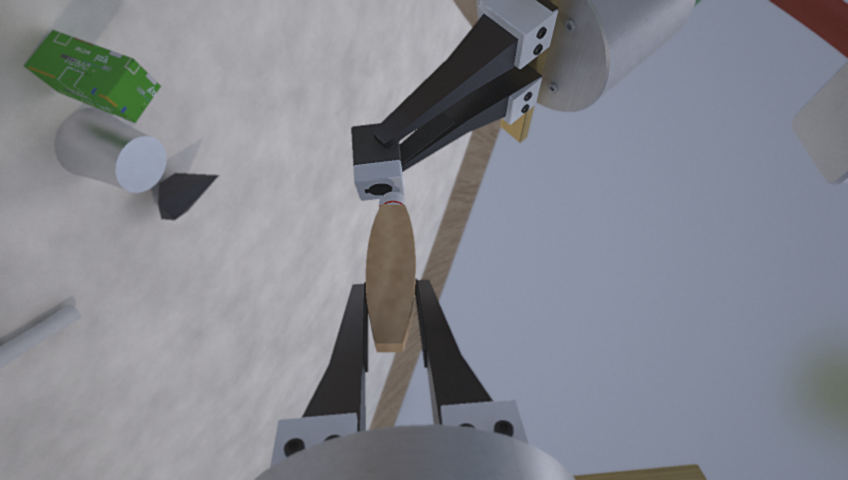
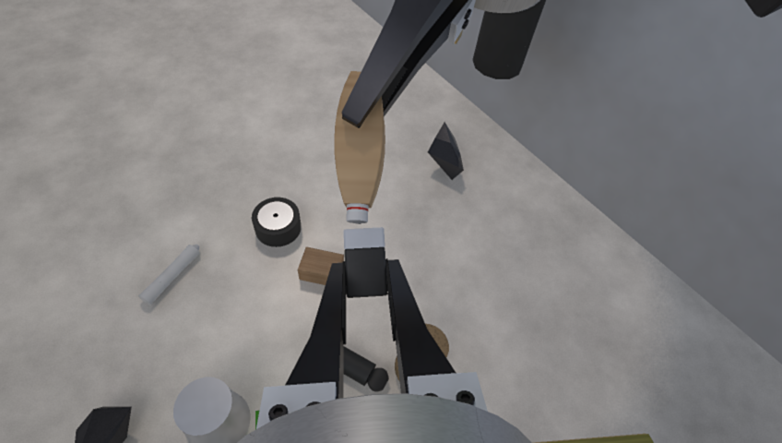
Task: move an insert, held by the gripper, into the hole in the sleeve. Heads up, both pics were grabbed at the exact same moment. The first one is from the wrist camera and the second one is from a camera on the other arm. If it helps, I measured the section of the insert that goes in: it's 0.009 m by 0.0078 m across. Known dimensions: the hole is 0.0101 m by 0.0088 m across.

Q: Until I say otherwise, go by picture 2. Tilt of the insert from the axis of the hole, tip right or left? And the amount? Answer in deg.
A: Left, 6°
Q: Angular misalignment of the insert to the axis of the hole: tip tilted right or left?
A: Left
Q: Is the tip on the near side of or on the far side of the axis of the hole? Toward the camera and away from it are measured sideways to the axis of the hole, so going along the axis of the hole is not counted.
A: Near side
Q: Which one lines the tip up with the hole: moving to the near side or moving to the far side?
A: Far side
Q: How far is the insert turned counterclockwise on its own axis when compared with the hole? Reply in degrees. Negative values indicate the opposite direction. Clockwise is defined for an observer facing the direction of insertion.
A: -5
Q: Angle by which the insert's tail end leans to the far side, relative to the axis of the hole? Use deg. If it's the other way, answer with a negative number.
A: +6
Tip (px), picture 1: (393, 197)
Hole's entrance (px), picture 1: (380, 189)
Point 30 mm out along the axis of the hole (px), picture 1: (387, 267)
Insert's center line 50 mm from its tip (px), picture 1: (389, 330)
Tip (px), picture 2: (356, 221)
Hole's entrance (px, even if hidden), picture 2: (363, 229)
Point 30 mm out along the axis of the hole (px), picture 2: (359, 148)
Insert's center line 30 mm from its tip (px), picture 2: (360, 141)
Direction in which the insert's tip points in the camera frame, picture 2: [-0.03, 0.99, -0.17]
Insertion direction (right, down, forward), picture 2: [0.06, 1.00, -0.07]
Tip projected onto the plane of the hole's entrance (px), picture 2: (357, 229)
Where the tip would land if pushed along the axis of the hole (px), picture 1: (393, 191)
